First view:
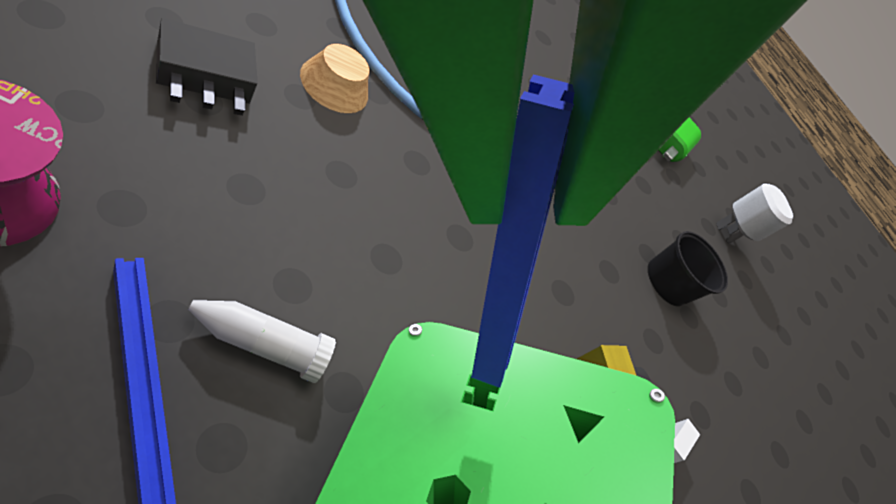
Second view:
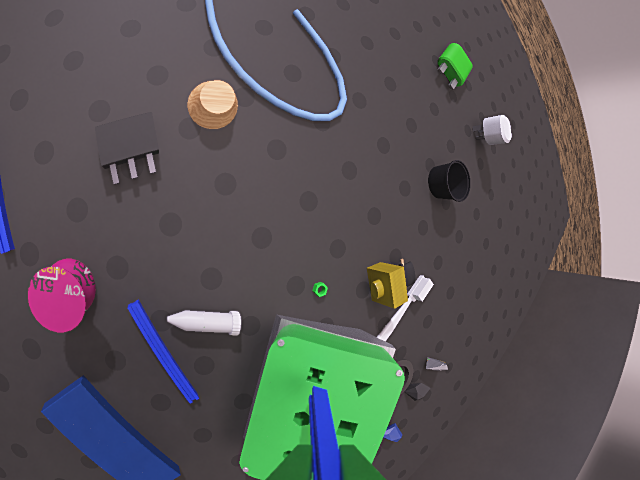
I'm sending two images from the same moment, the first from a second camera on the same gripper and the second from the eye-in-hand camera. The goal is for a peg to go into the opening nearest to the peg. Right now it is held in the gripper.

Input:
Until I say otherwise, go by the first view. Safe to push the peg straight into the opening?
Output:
No. Tilt the peg's rear end 3 degrees left, pivoting on its tip. Turn it 3 degrees counterclockwise, as seen from its rear end. Move the peg 2 mm left and 4 mm away from the camera. Then push it straight in.

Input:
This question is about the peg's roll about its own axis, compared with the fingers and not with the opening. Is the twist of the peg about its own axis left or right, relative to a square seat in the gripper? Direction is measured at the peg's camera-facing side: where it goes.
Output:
Left

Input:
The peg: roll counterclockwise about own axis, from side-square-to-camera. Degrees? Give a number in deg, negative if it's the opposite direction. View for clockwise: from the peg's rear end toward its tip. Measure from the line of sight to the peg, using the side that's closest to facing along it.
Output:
-7

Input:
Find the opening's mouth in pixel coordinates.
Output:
x=481, y=392

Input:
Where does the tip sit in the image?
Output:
x=490, y=370

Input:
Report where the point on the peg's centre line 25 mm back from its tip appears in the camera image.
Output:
x=503, y=310

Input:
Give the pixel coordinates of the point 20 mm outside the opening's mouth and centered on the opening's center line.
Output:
x=485, y=352

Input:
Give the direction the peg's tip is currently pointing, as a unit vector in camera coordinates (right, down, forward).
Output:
[-0.07, 0.68, 0.73]

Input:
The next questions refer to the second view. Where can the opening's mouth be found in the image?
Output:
x=315, y=376

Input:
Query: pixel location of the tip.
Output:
x=317, y=393

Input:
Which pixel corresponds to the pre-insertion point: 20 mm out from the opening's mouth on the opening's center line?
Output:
x=315, y=388

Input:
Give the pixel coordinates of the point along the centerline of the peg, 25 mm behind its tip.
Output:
x=320, y=414

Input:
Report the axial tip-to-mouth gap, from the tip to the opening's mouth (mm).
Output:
18

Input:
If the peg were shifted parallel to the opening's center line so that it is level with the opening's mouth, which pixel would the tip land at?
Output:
x=317, y=382

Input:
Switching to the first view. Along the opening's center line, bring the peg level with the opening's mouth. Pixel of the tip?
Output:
x=485, y=405
